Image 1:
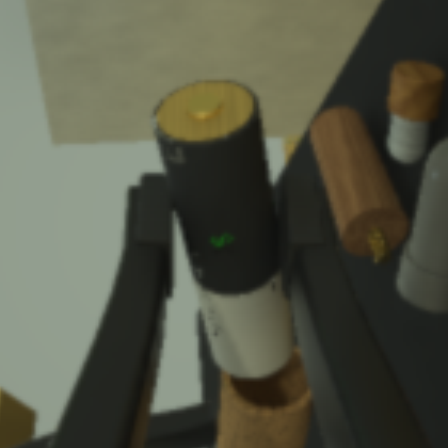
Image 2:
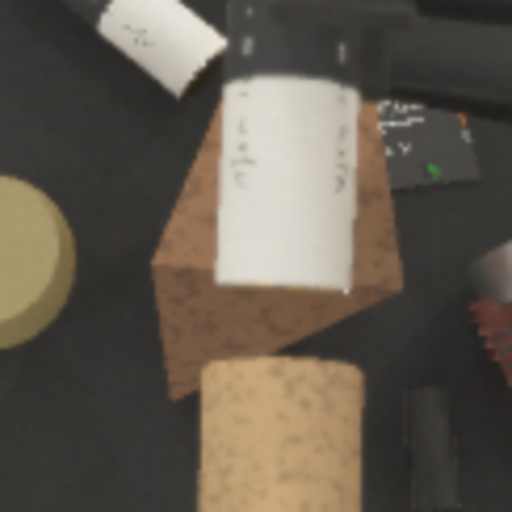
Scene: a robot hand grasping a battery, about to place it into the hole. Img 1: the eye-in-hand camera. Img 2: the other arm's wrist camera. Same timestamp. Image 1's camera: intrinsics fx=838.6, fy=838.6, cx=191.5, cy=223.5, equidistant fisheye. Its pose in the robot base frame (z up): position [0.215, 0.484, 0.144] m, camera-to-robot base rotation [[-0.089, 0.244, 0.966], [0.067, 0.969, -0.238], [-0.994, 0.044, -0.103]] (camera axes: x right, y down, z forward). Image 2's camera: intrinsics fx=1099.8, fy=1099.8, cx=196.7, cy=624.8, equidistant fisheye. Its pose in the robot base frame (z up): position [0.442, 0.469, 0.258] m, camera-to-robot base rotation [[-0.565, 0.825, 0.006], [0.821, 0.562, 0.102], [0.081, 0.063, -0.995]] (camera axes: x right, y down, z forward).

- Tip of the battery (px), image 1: [253, 345]
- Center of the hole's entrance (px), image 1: [270, 375]
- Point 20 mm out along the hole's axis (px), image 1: [278, 318]
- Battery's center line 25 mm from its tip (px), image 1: [238, 269]
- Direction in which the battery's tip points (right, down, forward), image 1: [0.18, 0.71, 0.68]
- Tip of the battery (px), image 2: [283, 288]
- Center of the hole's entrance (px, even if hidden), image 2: [282, 369]
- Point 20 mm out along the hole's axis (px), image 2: [284, 232]
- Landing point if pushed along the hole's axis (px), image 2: [282, 364]
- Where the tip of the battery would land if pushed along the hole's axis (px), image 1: [250, 374]

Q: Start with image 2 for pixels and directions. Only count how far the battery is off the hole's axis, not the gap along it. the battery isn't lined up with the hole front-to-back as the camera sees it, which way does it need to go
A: back, away from the camera

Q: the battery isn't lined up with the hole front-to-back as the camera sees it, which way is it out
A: forward, toward the camera

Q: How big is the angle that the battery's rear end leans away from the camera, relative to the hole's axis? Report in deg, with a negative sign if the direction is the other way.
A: -11

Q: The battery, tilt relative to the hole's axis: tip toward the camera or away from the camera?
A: Away
